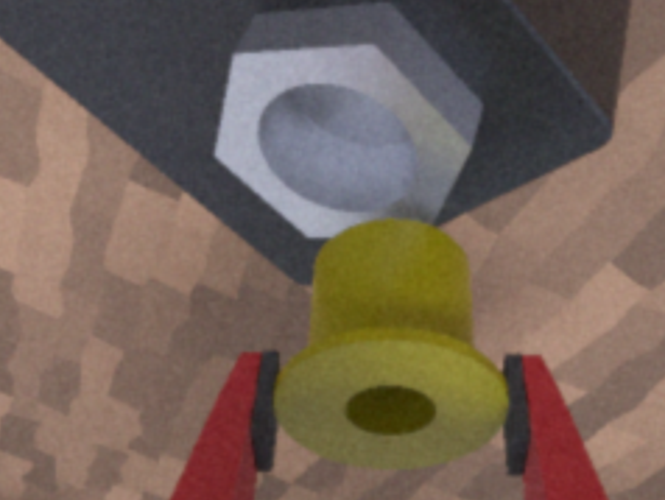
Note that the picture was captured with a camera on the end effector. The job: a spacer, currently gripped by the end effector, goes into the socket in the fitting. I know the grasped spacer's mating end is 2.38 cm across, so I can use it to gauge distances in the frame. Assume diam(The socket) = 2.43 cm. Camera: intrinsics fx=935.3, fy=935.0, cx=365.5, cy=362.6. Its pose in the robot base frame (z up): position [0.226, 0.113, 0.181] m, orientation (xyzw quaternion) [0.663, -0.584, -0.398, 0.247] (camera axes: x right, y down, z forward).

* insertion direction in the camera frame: [0.24, -0.79, 0.56]
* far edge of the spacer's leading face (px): (374, 320)
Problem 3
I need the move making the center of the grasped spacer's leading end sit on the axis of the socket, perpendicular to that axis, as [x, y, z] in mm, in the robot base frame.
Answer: [14.9, 10.6, 0.0]
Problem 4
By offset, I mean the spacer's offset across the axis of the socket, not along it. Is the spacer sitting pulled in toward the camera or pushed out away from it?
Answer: Pushed out away from the camera, 12.1 mm.
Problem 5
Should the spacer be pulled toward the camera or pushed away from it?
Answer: pulled
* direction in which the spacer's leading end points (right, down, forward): [0.03, -0.81, 0.59]
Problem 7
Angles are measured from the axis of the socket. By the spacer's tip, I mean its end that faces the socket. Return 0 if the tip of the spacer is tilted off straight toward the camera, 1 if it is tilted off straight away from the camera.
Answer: 1
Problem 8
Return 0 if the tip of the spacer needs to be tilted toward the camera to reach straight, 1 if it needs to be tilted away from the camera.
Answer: 0
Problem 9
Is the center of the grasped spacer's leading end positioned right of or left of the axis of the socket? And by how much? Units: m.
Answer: 0.0137 m right
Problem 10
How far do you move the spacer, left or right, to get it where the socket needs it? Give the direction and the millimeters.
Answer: 13.7 mm left
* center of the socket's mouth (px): (336, 152)
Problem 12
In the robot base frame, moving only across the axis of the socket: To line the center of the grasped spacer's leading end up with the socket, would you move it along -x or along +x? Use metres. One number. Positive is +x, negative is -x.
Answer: +0.0149
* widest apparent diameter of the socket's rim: 166 px
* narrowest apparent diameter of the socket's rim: 120 px
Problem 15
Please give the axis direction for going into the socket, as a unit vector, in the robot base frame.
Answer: [0.00, 0.00, -1.00]
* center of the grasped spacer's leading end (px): (392, 273)
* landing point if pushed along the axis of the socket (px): (403, 234)
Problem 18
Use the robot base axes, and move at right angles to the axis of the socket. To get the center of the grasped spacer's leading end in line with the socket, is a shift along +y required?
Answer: yes
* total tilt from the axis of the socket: 12 degrees
